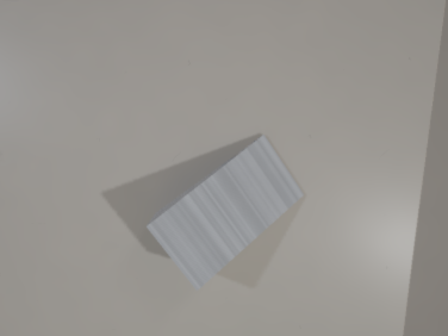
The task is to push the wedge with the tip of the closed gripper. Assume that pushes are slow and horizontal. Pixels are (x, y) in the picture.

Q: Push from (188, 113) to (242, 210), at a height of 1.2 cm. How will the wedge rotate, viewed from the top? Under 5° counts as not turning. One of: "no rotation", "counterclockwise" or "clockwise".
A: clockwise
